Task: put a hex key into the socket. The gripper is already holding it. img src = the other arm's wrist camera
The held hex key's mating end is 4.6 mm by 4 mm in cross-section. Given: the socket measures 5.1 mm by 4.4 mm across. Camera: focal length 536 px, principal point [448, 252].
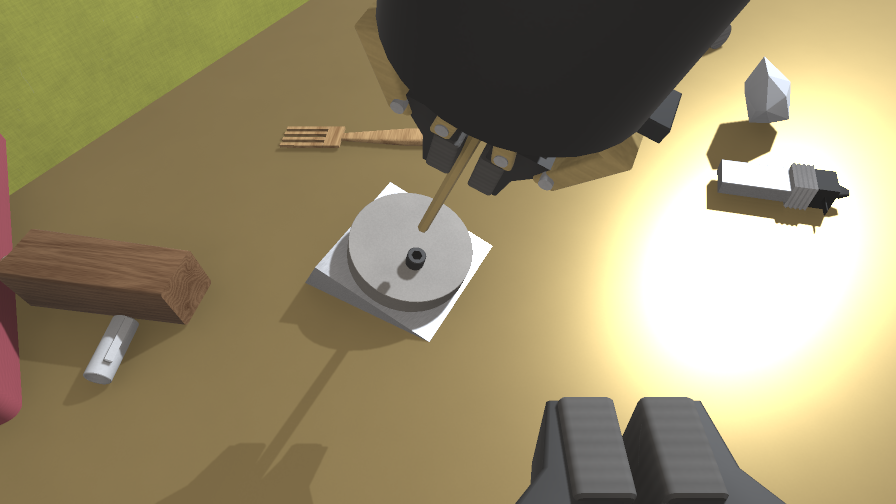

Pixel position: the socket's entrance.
[416, 255]
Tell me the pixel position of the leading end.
[422, 228]
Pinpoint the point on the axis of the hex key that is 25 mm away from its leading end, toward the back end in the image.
[440, 197]
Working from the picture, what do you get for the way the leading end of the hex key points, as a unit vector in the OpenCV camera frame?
[-0.33, 0.46, 0.83]
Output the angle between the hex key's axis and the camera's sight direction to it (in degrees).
34.8 degrees
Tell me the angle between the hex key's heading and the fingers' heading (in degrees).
7.9 degrees
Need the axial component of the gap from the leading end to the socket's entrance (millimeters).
14.2 mm
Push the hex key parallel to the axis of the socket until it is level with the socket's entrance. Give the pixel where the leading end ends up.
[417, 244]
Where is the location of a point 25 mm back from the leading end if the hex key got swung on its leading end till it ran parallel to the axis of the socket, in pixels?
[433, 195]
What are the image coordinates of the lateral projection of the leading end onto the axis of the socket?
[422, 239]
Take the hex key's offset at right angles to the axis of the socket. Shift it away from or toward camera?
Toward
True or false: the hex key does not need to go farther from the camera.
True
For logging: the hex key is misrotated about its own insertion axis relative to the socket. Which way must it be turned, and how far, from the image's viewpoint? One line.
counterclockwise 11.3 degrees
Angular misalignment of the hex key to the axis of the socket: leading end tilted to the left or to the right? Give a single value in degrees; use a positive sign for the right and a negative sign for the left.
-6.6
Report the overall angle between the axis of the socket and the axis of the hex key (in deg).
6.6 degrees
